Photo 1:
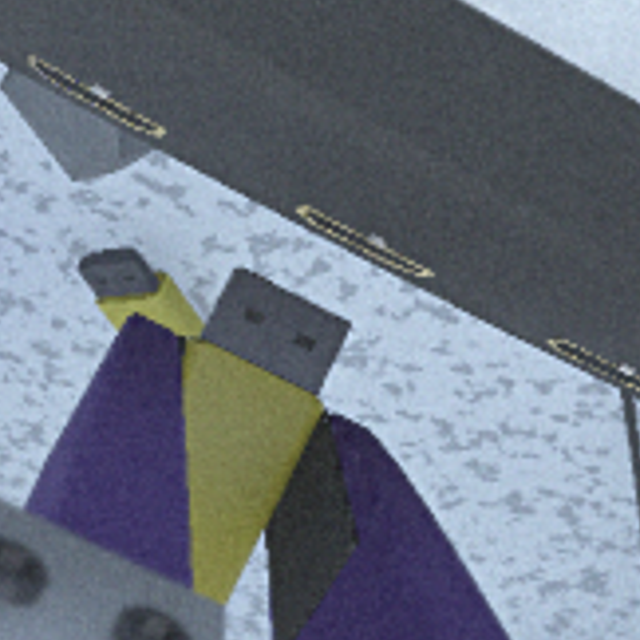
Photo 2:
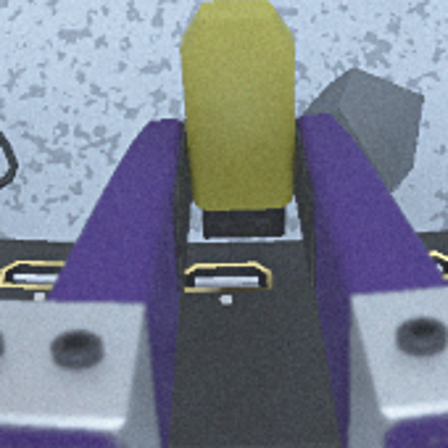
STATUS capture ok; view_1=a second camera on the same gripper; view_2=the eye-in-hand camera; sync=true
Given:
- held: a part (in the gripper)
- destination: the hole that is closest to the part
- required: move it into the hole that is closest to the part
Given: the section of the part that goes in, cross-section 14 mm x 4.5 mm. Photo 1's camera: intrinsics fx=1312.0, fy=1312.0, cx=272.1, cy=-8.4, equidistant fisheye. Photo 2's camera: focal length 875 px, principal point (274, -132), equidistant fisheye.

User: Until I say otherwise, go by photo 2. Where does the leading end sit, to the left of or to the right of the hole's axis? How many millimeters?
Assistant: right, 4 mm
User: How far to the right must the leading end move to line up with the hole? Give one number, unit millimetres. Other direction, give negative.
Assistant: -4
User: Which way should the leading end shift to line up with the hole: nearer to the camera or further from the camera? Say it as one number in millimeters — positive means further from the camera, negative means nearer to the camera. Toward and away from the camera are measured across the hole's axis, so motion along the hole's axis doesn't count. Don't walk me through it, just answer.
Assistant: -4
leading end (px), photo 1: (291, 294)
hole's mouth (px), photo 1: (362, 242)
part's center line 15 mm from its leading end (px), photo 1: (231, 418)
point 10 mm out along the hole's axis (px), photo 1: (322, 325)
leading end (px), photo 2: (244, 229)
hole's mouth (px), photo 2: (226, 277)
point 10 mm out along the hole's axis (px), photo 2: (223, 240)
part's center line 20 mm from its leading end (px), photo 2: (241, 146)
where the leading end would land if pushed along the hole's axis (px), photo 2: (245, 258)
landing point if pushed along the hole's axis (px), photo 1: (323, 230)
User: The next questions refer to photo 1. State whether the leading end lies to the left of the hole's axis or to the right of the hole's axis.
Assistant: left
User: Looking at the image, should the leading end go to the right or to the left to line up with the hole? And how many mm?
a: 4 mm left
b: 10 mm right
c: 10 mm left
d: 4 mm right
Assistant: d
